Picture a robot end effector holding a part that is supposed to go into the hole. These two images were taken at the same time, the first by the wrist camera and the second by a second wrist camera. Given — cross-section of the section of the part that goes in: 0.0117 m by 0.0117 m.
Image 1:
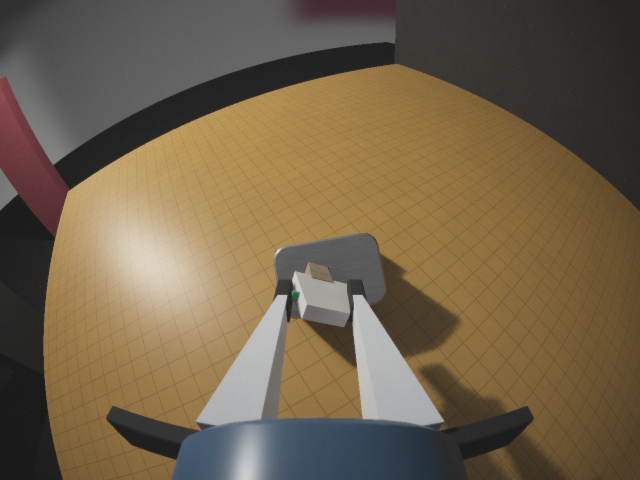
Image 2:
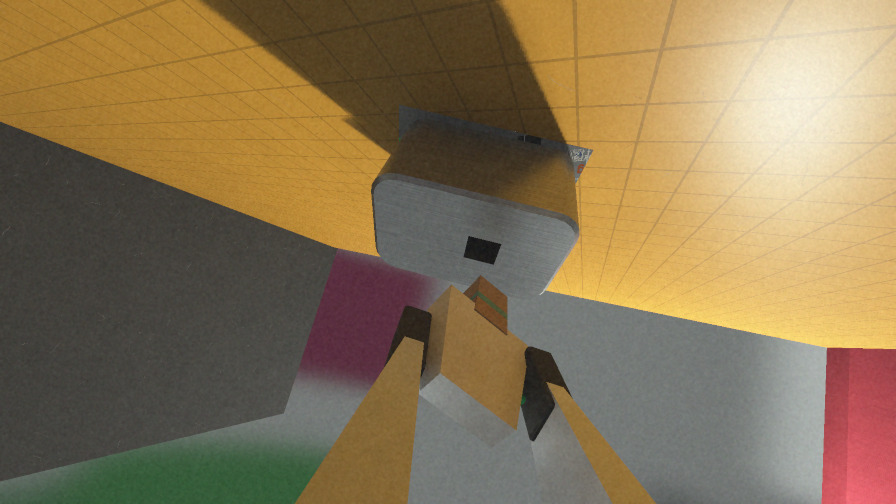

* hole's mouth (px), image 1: (321, 278)
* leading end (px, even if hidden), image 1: (314, 271)
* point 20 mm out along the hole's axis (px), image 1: (322, 277)
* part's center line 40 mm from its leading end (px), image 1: (323, 306)
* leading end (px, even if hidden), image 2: (483, 293)
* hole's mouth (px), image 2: (481, 250)
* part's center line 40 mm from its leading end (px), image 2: (471, 379)
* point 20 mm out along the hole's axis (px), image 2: (472, 295)
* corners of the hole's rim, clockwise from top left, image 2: (468, 235), (501, 244), (493, 264), (463, 257)
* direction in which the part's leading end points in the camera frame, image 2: [0.16, -0.36, 0.92]
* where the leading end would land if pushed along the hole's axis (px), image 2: (488, 260)
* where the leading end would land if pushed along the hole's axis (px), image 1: (314, 272)

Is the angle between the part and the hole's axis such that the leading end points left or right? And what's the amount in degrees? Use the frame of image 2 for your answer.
left, 1 degree

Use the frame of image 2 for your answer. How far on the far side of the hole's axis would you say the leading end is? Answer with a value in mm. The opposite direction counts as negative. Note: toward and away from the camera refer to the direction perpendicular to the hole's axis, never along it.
5

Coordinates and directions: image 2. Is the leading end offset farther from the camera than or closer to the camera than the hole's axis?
farther

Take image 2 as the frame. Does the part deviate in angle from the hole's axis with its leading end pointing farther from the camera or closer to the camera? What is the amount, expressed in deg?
farther, 26 degrees

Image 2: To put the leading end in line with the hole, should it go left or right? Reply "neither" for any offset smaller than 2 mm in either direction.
left

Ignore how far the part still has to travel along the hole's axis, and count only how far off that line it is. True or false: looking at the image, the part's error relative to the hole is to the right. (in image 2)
True

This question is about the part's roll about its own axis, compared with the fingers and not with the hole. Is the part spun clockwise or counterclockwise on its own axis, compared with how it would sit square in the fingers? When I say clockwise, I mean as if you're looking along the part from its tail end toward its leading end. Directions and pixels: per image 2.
clockwise

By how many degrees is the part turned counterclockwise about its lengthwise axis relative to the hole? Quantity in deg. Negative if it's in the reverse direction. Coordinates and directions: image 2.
-26

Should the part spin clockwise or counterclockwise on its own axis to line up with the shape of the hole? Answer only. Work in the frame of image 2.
counterclockwise

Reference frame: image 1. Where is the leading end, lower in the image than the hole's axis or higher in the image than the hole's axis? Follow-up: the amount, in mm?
higher, 4 mm

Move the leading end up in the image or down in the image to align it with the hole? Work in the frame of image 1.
down
